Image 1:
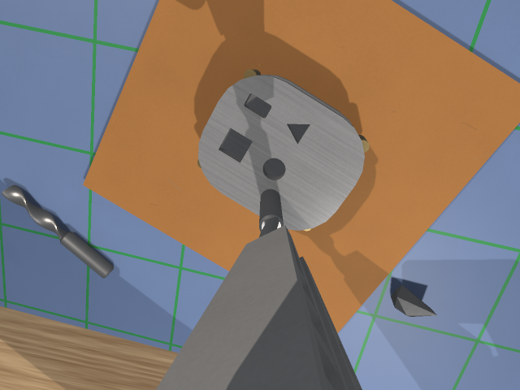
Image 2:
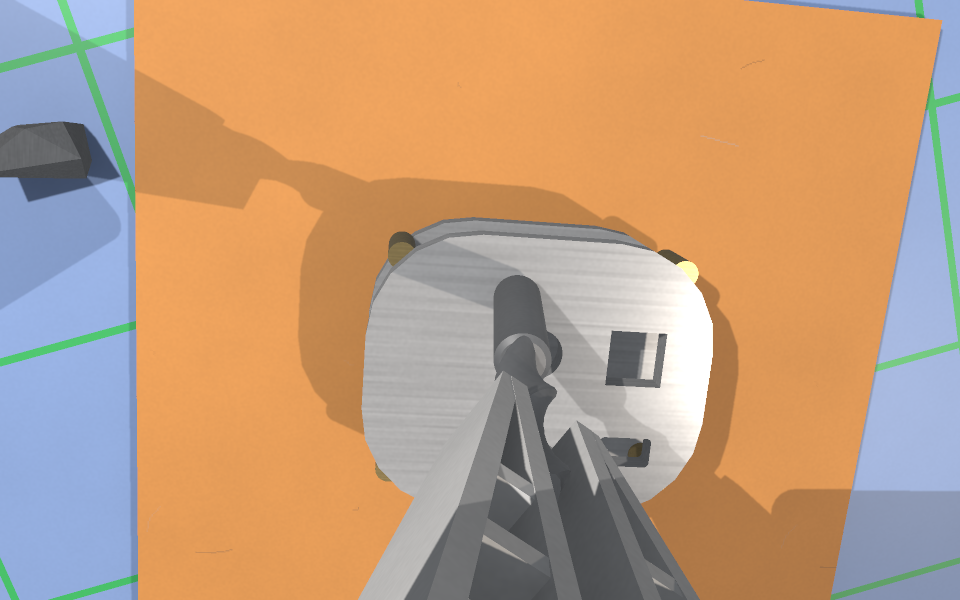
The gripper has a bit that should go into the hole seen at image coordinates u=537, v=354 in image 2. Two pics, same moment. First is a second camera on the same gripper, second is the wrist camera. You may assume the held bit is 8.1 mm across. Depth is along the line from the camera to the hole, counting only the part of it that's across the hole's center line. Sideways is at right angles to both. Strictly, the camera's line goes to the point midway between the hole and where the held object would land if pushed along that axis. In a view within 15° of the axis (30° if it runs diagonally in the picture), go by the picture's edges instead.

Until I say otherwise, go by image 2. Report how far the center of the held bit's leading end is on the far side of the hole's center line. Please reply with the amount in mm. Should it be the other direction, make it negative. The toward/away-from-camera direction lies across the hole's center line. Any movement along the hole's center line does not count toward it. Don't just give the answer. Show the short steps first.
Image 2: leading end at (517, 296), hole at (537, 354)
Image 1: leading end at (270, 198), hole at (274, 169)
Let g be the gap along the axis, d the offset away from image 2's camera, and s the offset to the right in image 2
s ≈ 1.8 mm
In image 2 it looks -10.4 mm out along the axis: 0.33 g + 0.94 d - 0.02 s = -10.4
In image 1 it looks 11.3 mm out along the axis: 0.28 g - 0.88 d + 0.38 s = 11.3
Solving: g = 1.6 mm, d = -11.6 mm
Answer: -11.6

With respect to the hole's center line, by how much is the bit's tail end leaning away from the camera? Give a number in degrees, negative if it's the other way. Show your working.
Leading end at (517, 296)
30 mm back along its center line: (522, 360)
If it were straight, that would be at (545, 345)
The difference has a component of 3.4 px away from the camera
At about 6.82 px/mm, that's 3.4 / 6.82 = 0.5 mm
Its tail end leans asin(0.5 / 30) = 1° that way, so its leading end points towards the camera
Answer: 1

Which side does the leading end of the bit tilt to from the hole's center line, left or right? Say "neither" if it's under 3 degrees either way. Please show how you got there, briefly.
Leading end at (517, 296)
30 mm back along its center line: (522, 360)
If it were straight, that would be at (545, 345)
The difference has a component of 27.3 px left
At about 7.19 px/mm, that's 27.3 / 7.19 = 3.8 mm
Its tail end leans asin(3.8 / 30) = 7° that way, so its leading end points right
Answer: right

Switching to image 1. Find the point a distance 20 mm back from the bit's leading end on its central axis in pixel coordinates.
(270, 215)

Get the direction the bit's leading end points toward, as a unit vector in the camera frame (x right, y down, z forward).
[0.02, -0.30, 0.95]

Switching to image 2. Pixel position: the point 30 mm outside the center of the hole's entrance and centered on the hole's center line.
(568, 415)

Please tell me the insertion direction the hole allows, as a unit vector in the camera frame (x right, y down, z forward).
[-0.09, -0.23, 0.97]

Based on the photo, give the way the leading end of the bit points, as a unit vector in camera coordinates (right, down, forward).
[0.02, -0.30, 0.95]

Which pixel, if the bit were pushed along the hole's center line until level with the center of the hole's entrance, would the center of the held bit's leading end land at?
(515, 294)

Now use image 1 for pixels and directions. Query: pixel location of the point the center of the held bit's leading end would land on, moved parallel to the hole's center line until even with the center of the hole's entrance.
(270, 196)

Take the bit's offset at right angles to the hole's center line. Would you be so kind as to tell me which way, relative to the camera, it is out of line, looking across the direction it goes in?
Away from the camera
